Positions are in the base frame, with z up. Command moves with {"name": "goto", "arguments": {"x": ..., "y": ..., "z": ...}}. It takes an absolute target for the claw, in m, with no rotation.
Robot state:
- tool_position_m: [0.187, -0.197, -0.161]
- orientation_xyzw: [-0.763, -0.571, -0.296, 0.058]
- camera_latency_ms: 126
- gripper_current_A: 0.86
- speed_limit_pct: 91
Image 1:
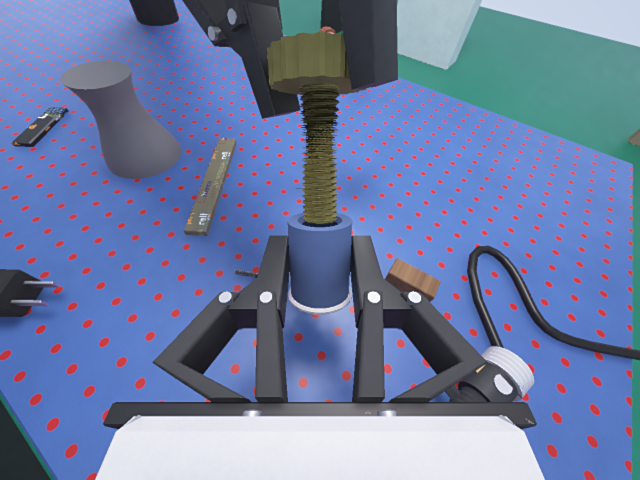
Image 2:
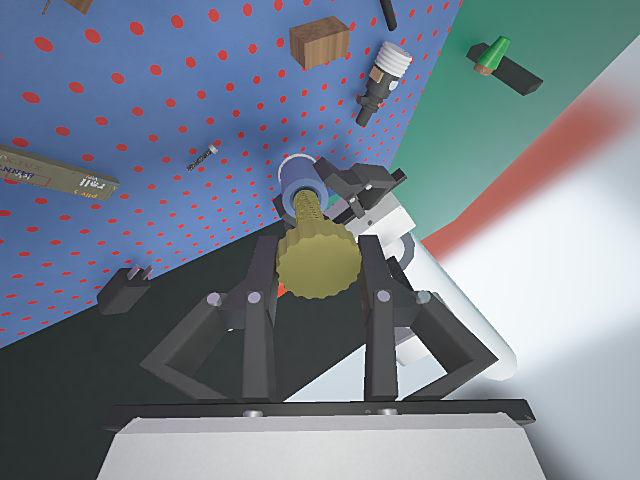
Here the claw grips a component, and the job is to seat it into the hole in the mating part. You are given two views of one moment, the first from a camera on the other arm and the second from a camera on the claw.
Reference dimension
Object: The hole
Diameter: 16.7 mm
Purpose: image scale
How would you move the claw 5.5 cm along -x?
{"name": "goto", "arguments": {"x": 0.132, "y": -0.197, "z": -0.161}}
